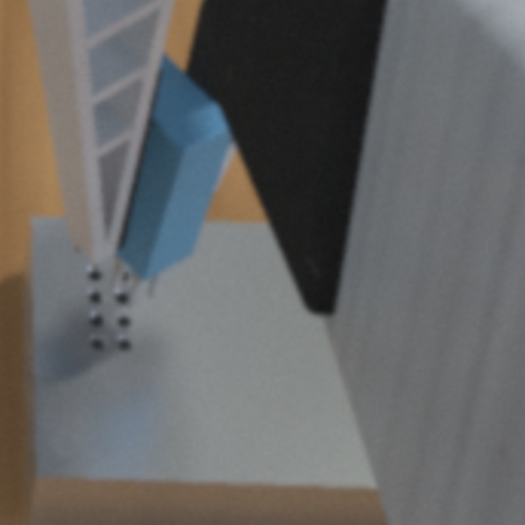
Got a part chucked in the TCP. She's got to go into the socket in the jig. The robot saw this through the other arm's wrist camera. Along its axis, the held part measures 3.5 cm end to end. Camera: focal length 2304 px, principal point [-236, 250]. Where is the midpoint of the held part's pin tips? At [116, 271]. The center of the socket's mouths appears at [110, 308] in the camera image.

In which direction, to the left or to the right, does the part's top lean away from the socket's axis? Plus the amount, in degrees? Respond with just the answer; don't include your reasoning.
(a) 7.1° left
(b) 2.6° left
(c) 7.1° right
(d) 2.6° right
d
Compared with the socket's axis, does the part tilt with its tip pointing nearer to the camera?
yes
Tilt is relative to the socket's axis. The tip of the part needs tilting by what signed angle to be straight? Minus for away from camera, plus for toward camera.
-4.9°
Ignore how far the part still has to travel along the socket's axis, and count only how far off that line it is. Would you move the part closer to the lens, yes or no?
Yes
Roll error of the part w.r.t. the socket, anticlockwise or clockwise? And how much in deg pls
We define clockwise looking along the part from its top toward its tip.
anticlockwise, 36.9°
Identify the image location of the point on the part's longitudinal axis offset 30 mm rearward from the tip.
[160, 122]
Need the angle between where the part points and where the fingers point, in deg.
5.5°
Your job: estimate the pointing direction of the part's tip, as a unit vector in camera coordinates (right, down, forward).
[-0.05, 0.59, 0.81]
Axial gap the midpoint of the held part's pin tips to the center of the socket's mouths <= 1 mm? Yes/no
no
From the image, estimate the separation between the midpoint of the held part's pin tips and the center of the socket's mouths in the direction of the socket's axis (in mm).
7.9 mm
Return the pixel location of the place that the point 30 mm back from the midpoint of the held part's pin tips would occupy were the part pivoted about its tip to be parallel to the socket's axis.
[145, 136]
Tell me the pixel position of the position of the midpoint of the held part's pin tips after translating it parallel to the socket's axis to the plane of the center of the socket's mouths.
[109, 302]
